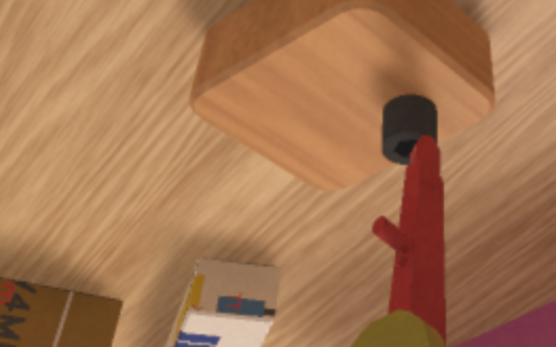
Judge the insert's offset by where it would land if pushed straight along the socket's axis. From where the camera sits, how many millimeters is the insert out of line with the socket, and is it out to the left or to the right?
3 mm, to the right
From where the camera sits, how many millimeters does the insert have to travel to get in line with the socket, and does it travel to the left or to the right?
3 mm, to the left
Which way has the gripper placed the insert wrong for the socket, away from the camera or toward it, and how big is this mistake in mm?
Toward the camera, 2 mm.
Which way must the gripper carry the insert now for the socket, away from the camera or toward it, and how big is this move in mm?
Away from the camera, 2 mm.
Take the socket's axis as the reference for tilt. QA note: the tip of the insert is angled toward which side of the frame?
Right
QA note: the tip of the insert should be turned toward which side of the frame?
Left
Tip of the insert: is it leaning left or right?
Right.
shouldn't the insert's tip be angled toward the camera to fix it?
yes
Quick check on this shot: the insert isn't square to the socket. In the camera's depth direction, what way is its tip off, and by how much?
Away from the camera, 4°
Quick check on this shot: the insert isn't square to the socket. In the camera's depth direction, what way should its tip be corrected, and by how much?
Toward the camera, 4°
